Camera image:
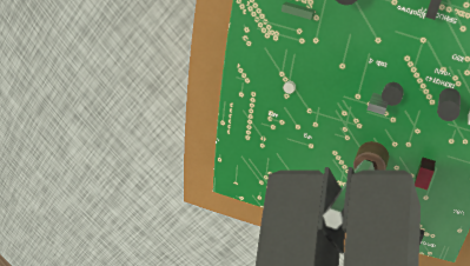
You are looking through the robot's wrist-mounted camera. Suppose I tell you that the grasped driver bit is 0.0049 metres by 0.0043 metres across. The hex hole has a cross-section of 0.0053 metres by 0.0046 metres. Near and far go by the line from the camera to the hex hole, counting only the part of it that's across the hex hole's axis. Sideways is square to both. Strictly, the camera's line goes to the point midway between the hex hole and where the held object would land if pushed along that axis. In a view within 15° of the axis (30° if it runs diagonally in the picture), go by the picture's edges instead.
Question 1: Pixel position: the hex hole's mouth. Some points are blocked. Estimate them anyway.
[369, 167]
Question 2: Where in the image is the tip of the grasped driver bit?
[366, 167]
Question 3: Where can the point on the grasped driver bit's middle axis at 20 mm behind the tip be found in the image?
[350, 191]
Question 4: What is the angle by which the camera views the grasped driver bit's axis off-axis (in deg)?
21
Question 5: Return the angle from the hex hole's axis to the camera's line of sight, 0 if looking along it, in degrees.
34
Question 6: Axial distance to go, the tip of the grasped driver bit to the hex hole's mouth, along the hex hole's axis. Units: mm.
4 mm
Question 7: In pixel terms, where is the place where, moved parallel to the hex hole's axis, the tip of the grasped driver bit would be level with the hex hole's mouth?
[369, 160]
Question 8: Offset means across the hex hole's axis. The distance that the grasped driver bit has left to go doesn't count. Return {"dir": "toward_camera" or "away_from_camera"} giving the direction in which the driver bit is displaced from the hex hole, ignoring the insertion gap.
{"dir": "toward_camera"}
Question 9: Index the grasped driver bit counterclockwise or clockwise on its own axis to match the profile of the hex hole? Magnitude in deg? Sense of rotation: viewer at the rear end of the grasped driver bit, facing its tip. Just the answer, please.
0°
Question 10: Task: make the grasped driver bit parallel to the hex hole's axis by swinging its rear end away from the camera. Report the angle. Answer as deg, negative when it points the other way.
14
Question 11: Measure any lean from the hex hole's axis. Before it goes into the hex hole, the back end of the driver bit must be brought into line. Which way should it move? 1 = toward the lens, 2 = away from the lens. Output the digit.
2
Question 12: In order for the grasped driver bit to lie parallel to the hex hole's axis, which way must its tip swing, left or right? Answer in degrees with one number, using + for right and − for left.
-5
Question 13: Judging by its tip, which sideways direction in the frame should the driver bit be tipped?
Left
